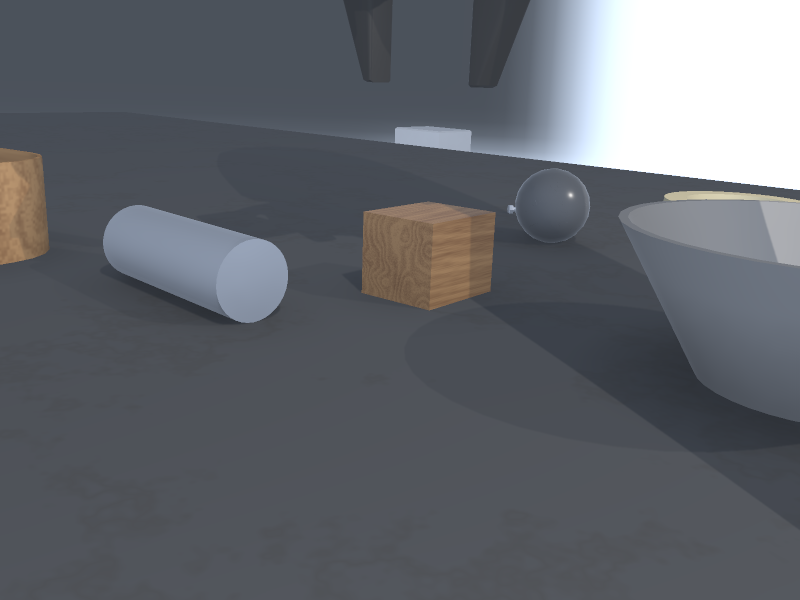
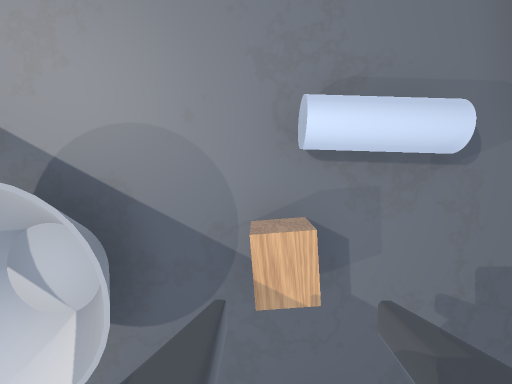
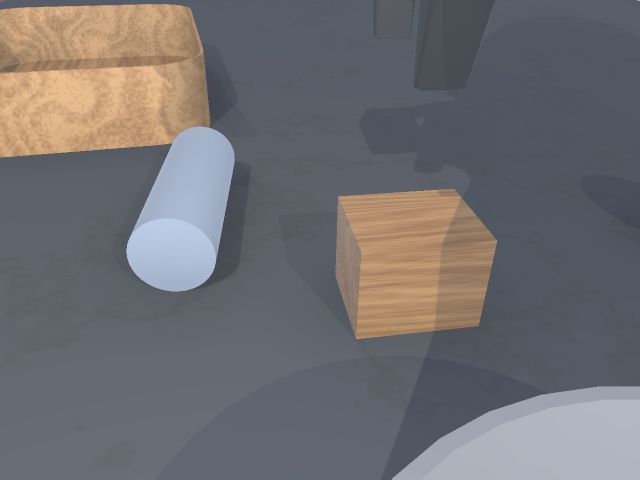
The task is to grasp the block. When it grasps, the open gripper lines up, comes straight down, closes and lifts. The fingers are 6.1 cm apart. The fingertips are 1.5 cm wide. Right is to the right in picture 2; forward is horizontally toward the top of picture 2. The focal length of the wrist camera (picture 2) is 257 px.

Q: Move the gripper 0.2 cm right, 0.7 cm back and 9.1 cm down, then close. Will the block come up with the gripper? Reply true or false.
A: true

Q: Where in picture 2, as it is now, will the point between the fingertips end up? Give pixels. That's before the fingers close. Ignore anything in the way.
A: [284, 254]
